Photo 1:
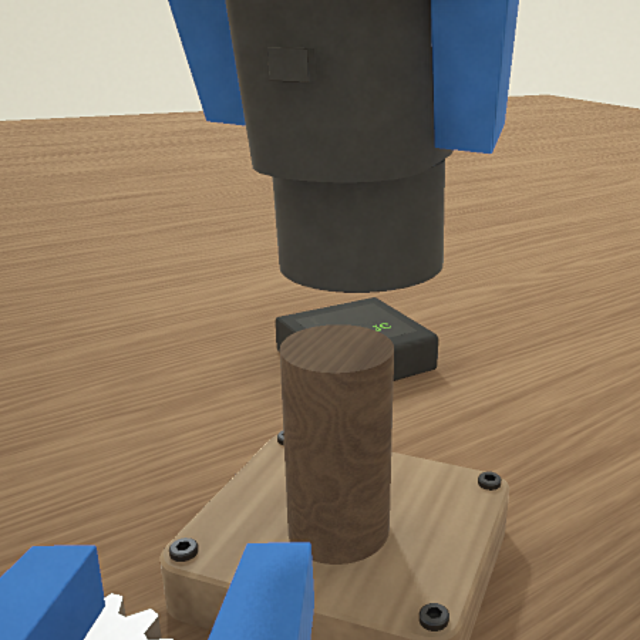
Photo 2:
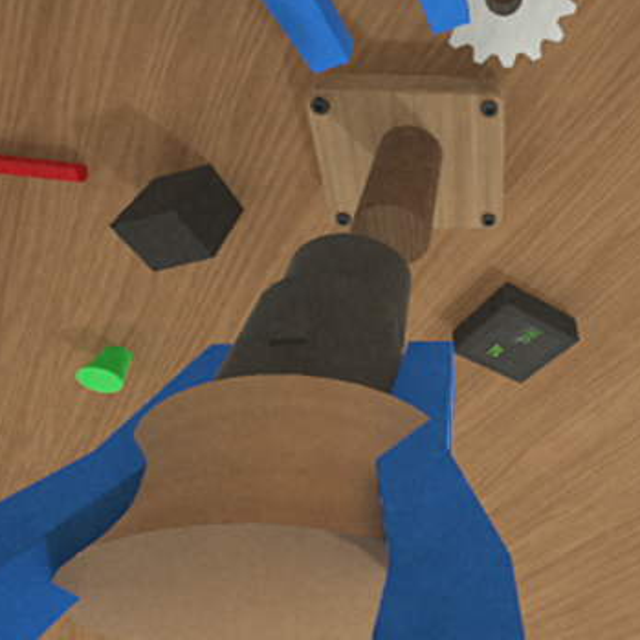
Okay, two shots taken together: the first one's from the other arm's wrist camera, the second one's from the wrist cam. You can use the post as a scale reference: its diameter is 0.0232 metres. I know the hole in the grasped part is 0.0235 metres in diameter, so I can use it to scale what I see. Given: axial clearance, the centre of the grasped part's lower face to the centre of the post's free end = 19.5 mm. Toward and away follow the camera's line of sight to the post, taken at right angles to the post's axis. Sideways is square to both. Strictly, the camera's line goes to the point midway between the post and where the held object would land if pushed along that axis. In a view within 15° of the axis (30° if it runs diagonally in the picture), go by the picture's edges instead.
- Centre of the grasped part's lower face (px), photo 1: (362, 265)
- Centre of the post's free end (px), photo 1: (337, 347)
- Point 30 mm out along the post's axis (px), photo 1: (336, 202)
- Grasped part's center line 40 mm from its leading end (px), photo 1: (355, 34)
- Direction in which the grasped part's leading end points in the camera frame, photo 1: [-0.01, 0.91, 0.41]
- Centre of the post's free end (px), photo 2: (390, 237)
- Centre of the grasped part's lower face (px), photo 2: (351, 278)
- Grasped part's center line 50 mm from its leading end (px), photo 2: (299, 478)
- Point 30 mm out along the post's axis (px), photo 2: (370, 317)
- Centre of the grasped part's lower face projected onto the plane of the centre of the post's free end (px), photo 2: (366, 229)
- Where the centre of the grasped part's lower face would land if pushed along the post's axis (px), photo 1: (361, 358)
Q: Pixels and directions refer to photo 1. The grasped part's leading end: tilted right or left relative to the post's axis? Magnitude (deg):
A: Right, 1.9°
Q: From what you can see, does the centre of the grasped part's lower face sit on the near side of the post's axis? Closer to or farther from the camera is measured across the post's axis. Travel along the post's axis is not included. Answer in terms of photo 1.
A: Yes
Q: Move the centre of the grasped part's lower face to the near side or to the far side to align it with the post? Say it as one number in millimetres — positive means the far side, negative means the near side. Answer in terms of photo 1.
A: 5.2
